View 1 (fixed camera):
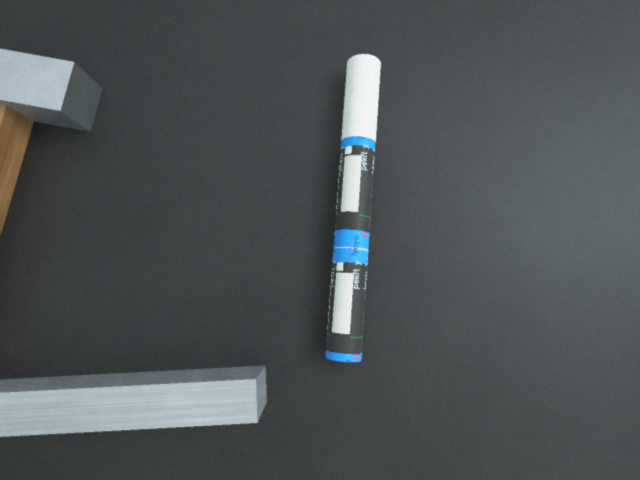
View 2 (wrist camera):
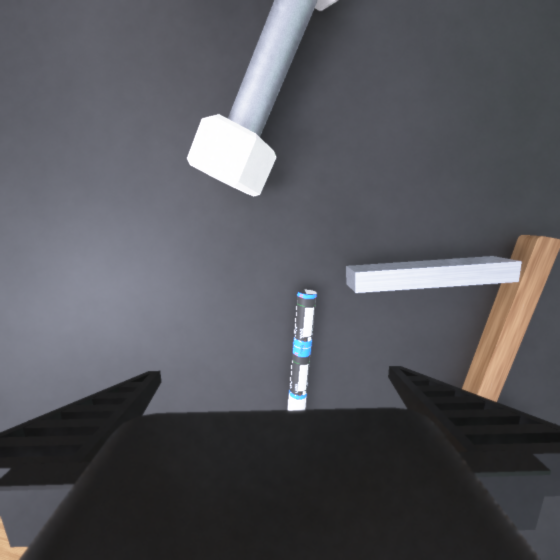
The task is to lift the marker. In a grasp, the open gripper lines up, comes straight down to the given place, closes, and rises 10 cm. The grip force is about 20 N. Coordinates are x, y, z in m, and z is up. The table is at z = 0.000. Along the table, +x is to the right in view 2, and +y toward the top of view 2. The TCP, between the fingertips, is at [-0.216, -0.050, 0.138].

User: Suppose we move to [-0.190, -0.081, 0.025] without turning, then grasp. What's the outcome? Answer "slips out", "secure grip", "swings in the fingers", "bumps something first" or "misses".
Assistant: misses

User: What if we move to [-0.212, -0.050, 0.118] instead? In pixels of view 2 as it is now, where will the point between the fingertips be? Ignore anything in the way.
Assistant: [284, 348]

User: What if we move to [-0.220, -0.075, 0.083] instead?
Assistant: [268, 359]
